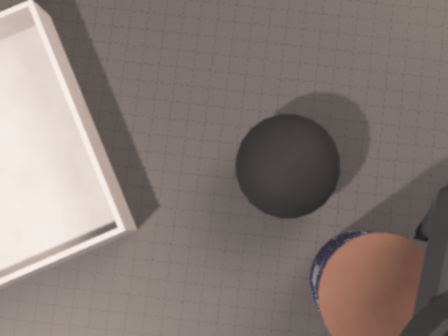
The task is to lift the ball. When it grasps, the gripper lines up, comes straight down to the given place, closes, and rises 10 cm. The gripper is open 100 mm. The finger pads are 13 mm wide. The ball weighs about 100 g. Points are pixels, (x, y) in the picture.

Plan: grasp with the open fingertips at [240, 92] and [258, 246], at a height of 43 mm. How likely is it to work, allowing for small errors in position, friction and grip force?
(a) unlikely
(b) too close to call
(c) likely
a
